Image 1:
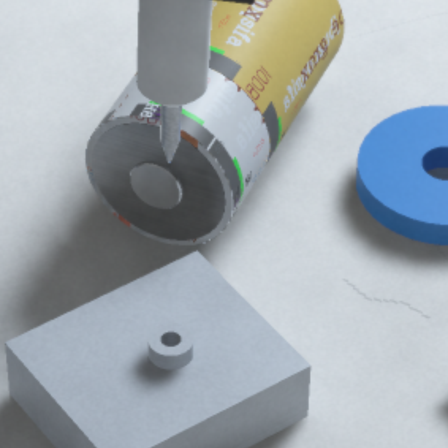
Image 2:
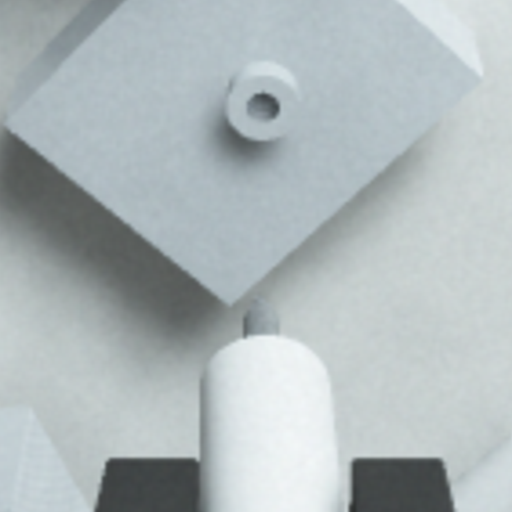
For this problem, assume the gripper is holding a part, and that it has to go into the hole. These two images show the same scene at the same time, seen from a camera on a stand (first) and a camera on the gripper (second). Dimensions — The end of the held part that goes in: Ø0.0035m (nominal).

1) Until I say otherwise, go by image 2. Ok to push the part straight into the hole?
Yes. It's lined up and straight, so push it straight in.
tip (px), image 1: (169, 162)
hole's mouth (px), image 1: (170, 339)
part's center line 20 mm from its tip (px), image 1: (172, 70)
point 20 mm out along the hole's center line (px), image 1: (170, 262)
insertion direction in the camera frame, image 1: [0.02, 0.66, 0.75]
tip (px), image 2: (259, 295)
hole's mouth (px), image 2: (262, 107)
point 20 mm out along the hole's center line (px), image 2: (261, 185)
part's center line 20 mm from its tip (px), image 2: (265, 406)
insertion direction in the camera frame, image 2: [0.00, -0.56, 0.83]
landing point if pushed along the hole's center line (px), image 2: (262, 106)
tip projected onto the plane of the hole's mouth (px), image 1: (170, 338)
